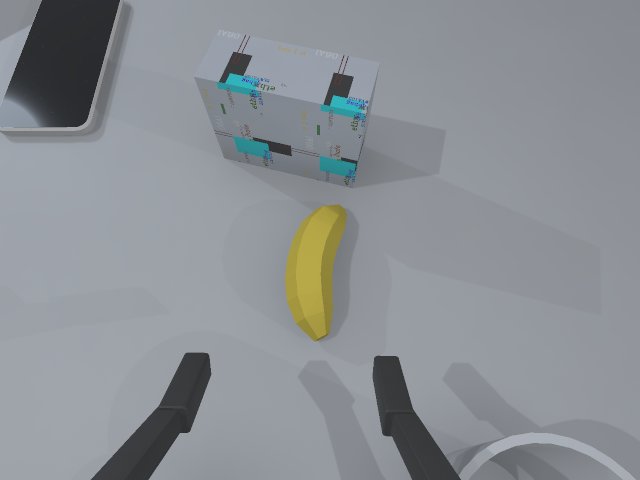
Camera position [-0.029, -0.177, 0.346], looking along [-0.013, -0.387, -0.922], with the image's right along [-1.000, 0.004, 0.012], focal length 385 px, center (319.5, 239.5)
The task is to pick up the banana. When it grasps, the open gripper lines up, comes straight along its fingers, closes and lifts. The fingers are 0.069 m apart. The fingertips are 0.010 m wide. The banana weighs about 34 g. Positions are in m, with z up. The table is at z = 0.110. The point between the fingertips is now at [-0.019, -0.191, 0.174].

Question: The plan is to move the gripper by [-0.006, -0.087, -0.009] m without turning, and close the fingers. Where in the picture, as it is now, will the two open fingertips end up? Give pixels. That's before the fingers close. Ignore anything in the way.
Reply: [242, 194] and [371, 197]

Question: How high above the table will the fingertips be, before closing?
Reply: 0.055 m

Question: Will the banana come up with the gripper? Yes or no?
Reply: No

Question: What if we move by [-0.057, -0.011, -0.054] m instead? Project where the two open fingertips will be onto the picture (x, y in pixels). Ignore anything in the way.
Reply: [337, 351] and [459, 353]

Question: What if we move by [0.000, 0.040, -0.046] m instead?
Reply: [225, 457] and [364, 459]
